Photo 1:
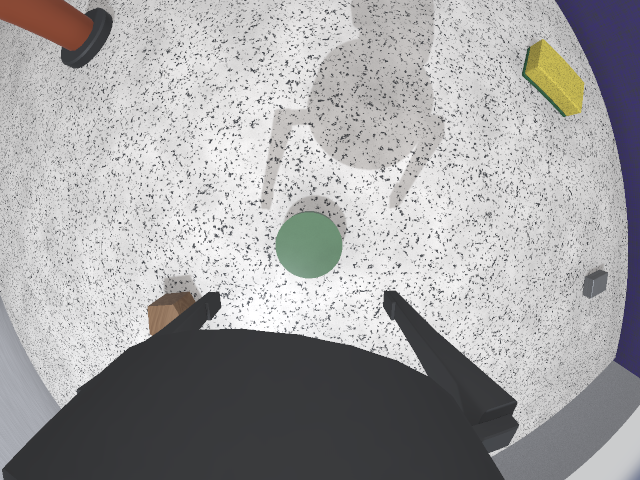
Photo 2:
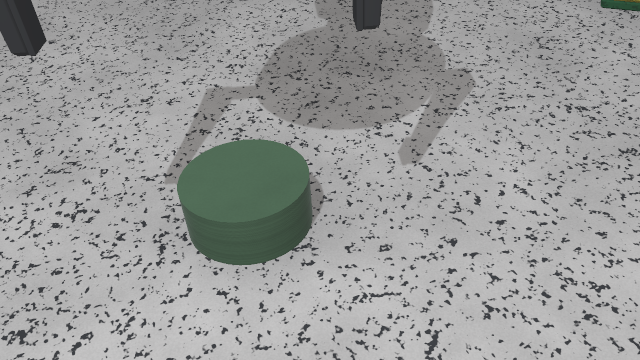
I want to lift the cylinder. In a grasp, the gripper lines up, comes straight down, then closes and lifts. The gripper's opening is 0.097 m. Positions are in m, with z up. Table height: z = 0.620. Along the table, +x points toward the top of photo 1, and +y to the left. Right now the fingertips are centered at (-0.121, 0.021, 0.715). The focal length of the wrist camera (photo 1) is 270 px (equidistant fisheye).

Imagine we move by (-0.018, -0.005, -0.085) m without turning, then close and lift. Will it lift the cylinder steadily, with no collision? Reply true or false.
false
